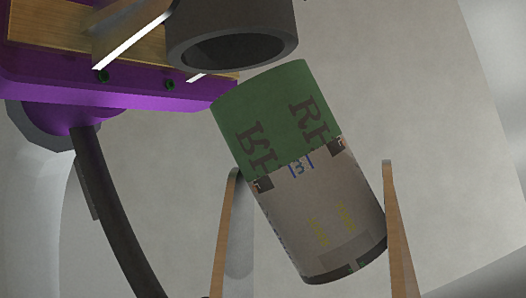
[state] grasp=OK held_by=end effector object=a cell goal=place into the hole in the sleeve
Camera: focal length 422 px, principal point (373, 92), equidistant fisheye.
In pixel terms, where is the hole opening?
(233, 53)
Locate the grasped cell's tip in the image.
(257, 83)
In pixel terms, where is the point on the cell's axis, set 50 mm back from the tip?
(332, 227)
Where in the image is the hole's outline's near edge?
(229, 34)
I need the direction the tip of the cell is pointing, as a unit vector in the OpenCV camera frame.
[-0.46, -0.89, 0.00]
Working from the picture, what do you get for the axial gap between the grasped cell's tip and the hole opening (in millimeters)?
11.9 mm
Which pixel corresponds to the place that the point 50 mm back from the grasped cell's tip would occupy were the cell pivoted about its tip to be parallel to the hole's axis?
(287, 246)
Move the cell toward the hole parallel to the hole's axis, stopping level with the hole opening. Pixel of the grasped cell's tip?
(252, 46)
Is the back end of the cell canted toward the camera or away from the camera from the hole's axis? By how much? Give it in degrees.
Away, 6 deg
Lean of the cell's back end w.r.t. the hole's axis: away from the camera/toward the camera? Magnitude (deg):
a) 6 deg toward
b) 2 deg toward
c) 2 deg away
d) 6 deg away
d
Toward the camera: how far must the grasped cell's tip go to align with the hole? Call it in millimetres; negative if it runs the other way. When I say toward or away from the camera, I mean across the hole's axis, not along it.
-3.8
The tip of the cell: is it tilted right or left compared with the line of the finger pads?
Left
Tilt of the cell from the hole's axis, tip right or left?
Left
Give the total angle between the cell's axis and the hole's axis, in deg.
18 deg
